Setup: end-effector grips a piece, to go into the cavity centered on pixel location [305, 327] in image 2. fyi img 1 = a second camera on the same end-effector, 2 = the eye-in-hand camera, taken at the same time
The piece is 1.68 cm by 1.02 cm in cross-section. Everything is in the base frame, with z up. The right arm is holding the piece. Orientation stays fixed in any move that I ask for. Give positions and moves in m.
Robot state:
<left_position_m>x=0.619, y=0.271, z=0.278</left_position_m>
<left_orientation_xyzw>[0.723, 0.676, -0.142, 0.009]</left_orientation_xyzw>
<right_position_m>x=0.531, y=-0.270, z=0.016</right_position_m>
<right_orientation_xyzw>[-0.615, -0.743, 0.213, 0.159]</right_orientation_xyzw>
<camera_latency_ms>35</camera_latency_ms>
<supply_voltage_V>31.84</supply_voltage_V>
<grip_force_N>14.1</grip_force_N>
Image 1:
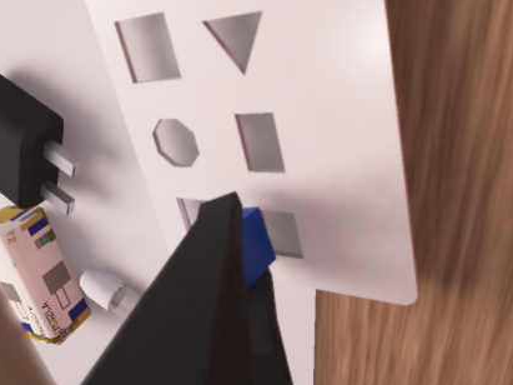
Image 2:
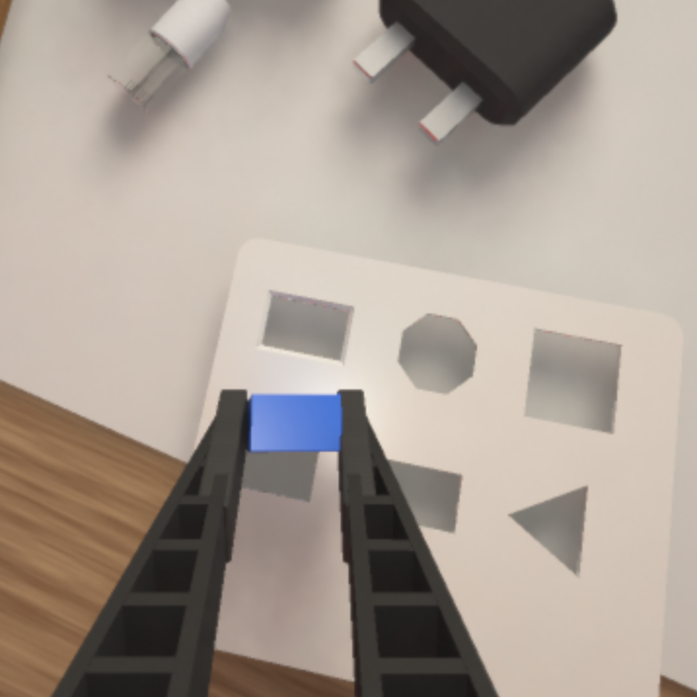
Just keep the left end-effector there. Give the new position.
x=0.619, y=0.271, z=0.278
